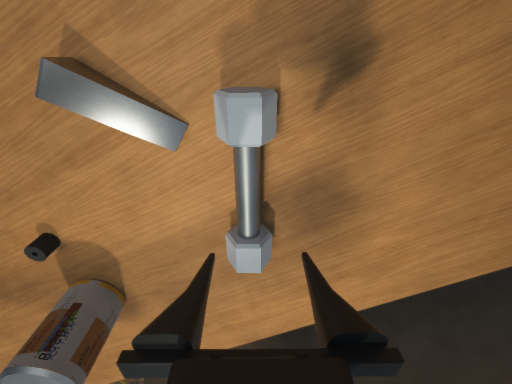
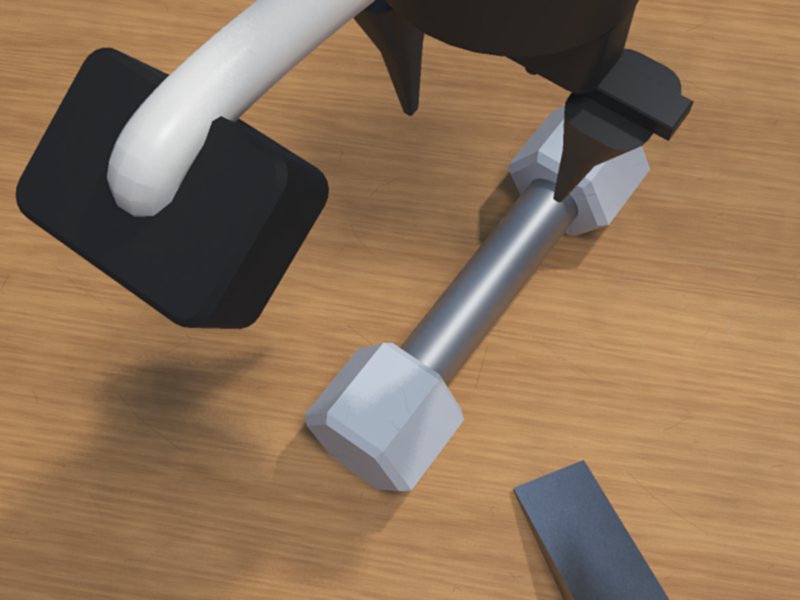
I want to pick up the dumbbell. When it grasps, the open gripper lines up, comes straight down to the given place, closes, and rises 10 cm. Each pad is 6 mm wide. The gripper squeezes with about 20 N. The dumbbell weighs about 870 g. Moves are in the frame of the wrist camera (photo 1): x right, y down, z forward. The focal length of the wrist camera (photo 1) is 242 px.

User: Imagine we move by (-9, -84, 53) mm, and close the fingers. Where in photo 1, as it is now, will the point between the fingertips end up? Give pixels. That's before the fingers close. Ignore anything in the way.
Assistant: (247, 143)

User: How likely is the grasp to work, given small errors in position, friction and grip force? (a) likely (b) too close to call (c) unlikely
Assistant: b

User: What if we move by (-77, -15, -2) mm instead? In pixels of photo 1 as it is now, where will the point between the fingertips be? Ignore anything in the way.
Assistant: (139, 232)

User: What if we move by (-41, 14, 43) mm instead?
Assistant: (208, 258)
